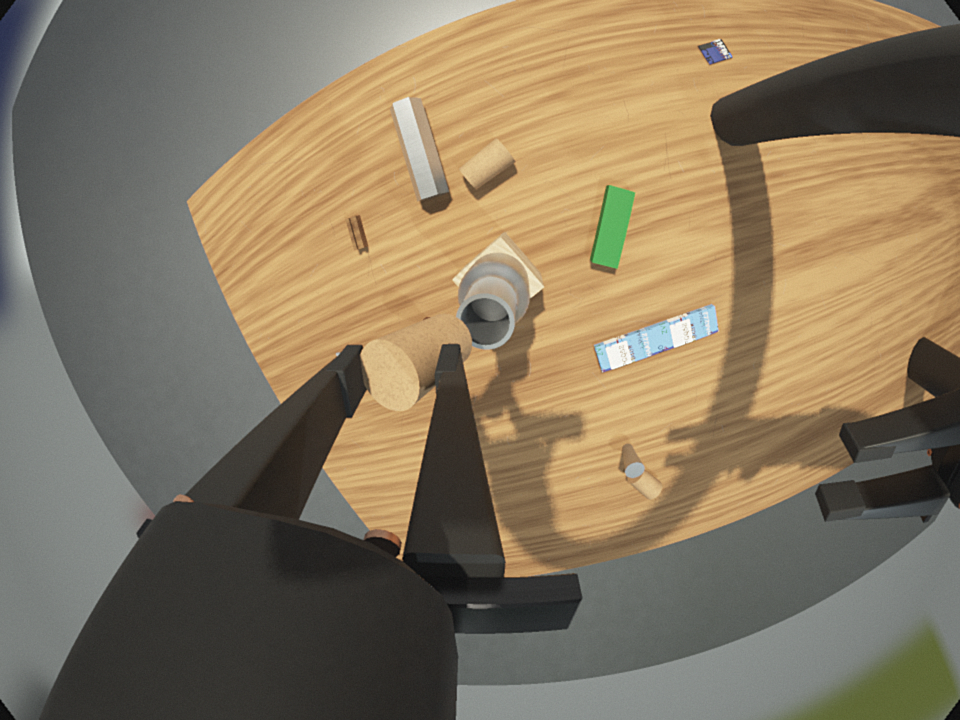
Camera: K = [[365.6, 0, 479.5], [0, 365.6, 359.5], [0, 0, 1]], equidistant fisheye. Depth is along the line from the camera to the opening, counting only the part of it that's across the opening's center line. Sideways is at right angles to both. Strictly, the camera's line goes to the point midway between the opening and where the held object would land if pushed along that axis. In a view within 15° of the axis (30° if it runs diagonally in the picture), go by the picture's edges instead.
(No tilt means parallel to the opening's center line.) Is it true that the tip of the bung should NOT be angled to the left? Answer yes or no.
no
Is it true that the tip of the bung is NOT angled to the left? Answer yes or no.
yes
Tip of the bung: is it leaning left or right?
Right.
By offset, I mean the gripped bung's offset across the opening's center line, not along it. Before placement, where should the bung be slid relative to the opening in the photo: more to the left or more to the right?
It should be slid more to the right.
